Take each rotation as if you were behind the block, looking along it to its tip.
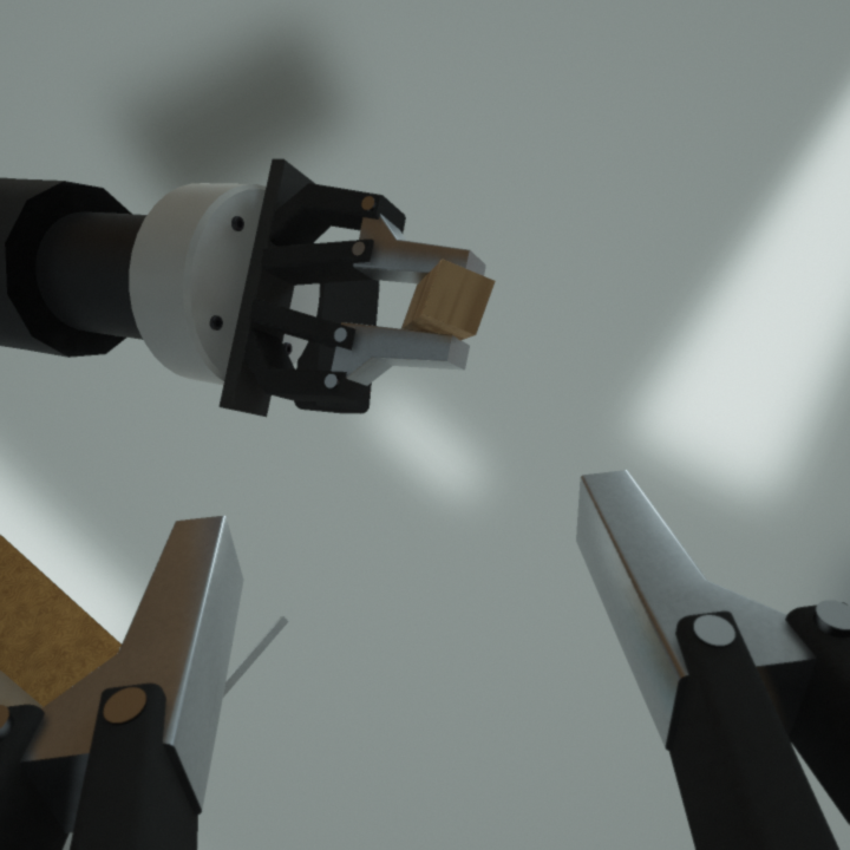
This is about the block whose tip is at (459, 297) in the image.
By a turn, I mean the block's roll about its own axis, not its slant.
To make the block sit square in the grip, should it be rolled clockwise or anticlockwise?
clockwise
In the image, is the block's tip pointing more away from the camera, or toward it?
toward
